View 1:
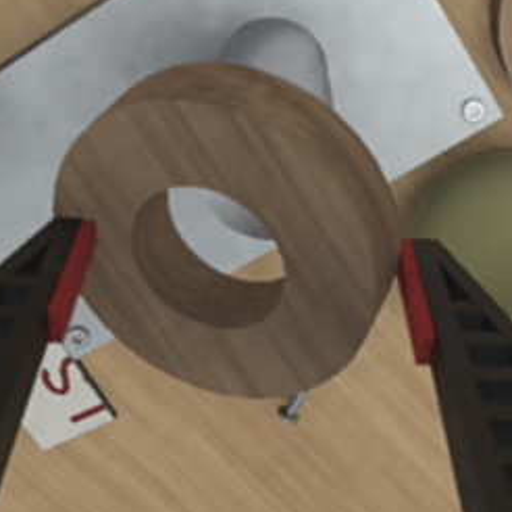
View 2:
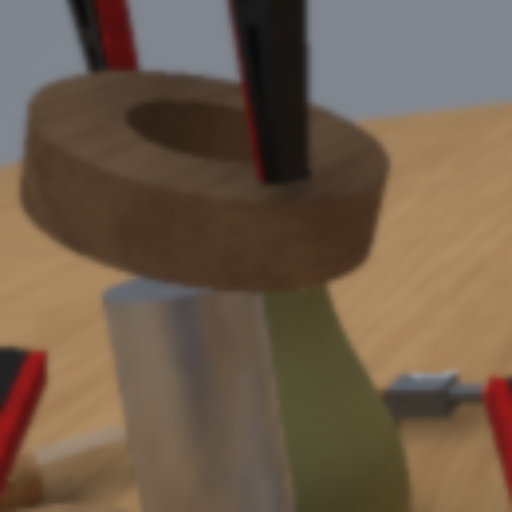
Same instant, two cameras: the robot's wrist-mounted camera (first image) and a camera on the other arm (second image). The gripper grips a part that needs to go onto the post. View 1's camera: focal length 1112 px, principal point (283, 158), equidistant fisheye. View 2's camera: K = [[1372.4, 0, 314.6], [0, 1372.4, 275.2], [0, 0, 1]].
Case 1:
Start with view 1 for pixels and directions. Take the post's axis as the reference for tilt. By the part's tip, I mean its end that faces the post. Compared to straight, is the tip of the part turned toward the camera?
Yes
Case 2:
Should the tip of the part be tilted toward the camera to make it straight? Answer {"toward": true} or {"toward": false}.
{"toward": false}
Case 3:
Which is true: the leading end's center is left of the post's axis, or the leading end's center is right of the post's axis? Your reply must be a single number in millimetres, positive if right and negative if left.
-4.9
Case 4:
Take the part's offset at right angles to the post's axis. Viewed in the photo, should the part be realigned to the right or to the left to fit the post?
Right
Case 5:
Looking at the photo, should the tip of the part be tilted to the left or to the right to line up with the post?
To the left.
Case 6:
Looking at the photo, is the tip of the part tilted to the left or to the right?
To the right.
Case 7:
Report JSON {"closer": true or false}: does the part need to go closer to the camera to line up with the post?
{"closer": true}
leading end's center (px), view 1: (240, 214)
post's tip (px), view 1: (270, 174)
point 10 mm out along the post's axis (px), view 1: (270, 196)
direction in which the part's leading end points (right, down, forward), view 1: [0.35, -0.47, 0.81]
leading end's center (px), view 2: (198, 213)
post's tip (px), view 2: (179, 282)
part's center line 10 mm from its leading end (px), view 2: (208, 154)
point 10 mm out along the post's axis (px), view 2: (169, 221)
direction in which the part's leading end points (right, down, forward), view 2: [-0.18, 0.90, 0.40]
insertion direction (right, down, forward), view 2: [0.15, 0.97, 0.19]
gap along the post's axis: 11.0 mm
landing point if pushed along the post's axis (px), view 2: (209, 280)
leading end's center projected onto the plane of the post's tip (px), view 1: (241, 189)
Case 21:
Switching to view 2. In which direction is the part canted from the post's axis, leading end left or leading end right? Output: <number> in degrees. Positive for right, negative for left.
-17
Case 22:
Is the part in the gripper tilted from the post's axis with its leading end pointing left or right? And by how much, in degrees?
left, 17°
